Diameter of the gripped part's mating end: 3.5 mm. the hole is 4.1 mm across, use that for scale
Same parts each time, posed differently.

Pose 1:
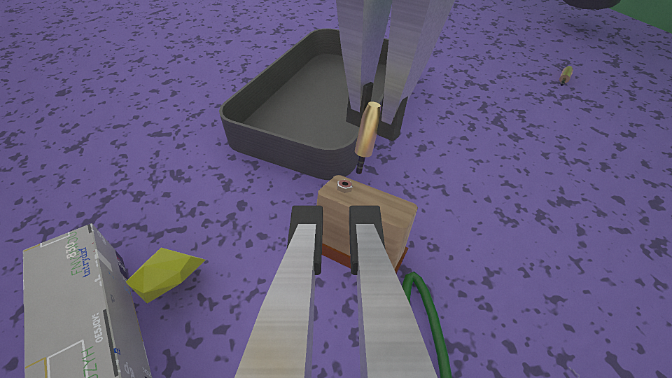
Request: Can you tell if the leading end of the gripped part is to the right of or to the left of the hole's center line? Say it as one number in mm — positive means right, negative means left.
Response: 7

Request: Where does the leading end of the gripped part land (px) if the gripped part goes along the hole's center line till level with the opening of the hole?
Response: (355, 190)

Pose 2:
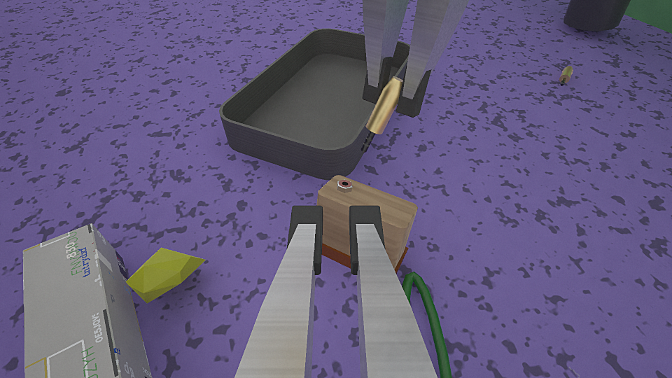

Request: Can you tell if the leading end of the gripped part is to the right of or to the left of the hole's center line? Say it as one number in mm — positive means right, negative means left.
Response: 7

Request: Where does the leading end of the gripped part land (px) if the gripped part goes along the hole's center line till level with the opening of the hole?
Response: (355, 190)

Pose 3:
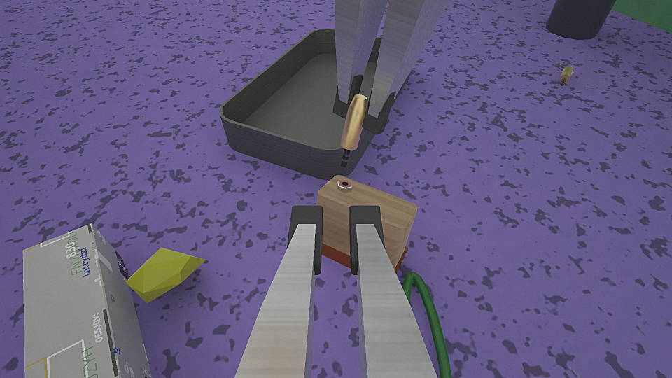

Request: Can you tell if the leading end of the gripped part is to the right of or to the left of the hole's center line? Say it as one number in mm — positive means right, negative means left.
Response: -3

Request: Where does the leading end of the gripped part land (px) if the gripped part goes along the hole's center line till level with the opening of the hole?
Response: (340, 186)

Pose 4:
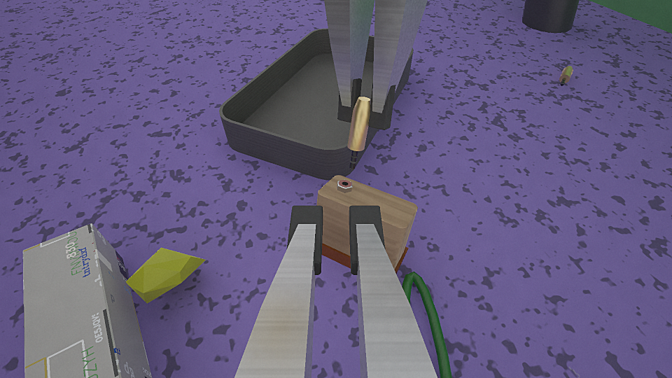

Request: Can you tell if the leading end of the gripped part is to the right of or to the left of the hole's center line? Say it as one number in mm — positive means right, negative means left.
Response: 3

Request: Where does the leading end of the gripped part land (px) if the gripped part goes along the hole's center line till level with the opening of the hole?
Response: (349, 184)

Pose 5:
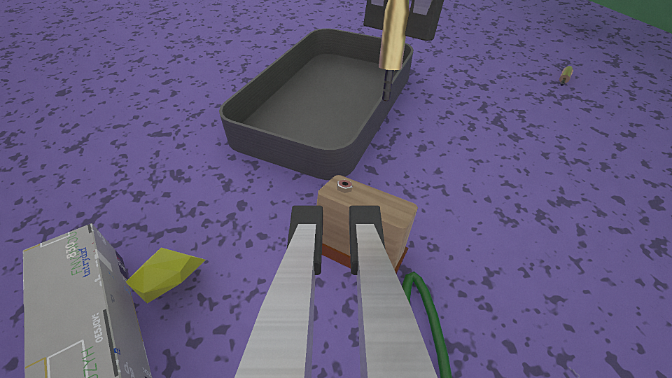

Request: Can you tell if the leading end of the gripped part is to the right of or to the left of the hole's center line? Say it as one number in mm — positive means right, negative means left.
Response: 13

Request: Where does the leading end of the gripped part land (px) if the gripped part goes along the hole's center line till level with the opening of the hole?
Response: (362, 210)

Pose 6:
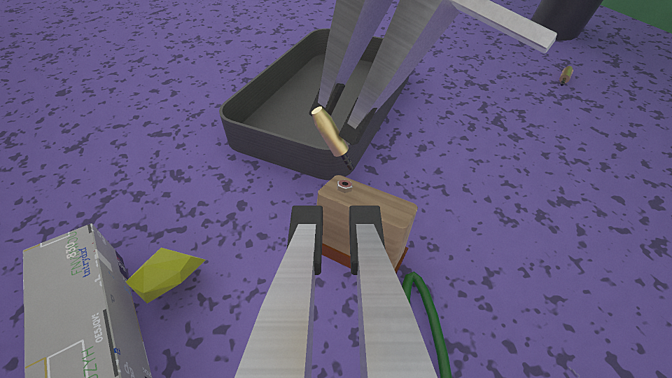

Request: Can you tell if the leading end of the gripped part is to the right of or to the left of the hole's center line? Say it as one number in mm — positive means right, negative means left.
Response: 2

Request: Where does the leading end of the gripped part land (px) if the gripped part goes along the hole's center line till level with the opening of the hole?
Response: (349, 184)

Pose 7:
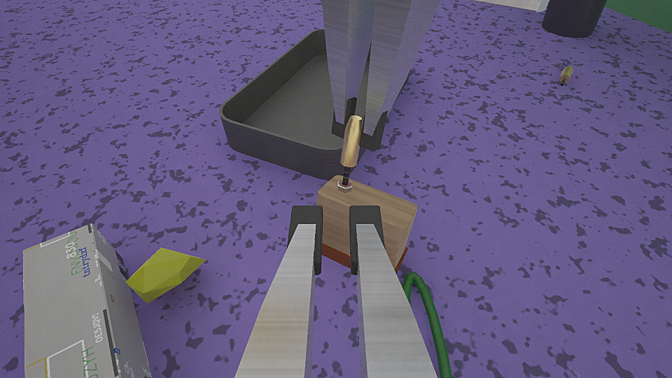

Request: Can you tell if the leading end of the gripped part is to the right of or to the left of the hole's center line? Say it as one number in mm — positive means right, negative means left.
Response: 0

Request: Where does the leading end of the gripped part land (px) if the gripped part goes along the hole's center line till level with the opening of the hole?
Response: (345, 183)
